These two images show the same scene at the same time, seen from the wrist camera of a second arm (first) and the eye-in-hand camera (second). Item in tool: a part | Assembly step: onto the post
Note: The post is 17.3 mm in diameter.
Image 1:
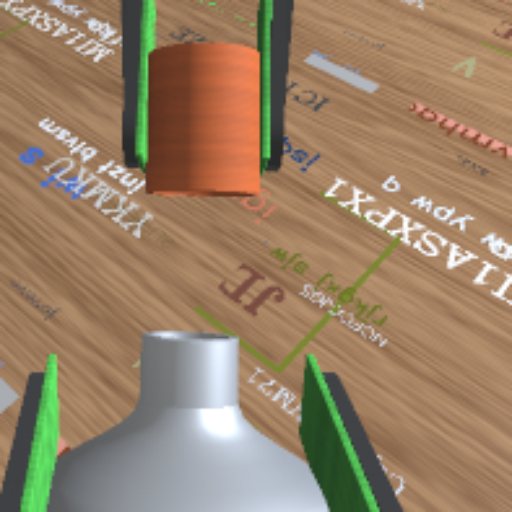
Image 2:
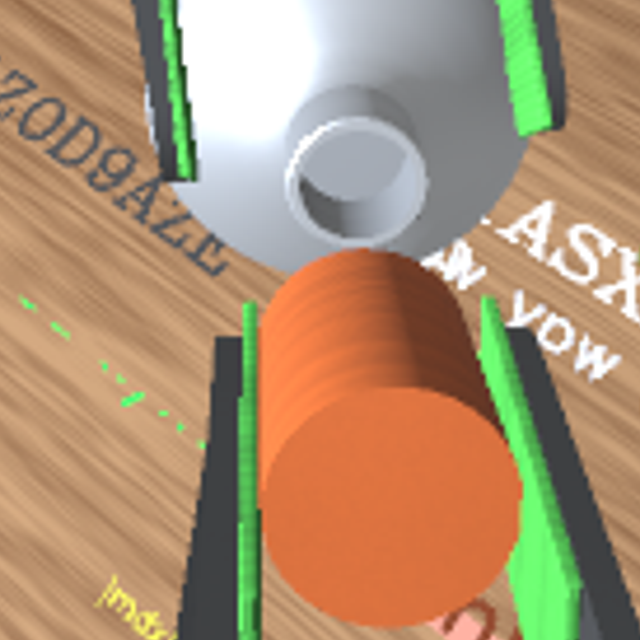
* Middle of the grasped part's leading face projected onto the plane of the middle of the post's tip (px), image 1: (199, 333)
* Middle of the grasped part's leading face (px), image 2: (362, 347)
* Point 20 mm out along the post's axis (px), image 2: (373, 268)
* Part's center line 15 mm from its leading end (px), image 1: (203, 116)
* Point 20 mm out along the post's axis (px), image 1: (192, 223)
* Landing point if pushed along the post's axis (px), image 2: (345, 227)

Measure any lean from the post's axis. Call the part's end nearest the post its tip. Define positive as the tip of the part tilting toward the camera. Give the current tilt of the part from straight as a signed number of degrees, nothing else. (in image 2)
-3.9

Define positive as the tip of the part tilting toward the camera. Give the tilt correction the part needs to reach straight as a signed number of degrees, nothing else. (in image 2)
3.9
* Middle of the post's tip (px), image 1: (189, 335)
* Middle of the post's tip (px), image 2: (358, 185)
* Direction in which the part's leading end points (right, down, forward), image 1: [-0.02, 1.00, -0.08]
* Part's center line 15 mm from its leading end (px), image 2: (377, 428)
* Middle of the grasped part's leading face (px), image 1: (202, 194)

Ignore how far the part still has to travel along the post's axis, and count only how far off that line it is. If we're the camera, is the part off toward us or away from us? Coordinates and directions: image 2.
away from us

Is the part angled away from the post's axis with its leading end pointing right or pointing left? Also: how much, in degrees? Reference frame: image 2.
1.0° left
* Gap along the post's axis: 26.1 mm

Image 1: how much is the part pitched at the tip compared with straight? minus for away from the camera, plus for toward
-4.0°
